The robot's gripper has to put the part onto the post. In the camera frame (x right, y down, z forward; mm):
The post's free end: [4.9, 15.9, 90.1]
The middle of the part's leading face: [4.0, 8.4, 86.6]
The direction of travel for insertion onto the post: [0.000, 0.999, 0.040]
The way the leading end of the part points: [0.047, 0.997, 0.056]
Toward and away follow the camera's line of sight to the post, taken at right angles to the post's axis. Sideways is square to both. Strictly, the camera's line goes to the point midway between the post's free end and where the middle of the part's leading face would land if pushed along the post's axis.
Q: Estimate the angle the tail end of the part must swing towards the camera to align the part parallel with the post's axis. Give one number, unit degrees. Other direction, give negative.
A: -1
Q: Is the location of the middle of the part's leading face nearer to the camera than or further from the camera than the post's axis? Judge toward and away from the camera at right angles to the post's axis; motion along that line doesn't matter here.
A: nearer
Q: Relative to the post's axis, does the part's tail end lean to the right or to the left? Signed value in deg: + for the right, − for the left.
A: -3
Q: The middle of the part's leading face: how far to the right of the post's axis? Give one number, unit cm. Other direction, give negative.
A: -0.07
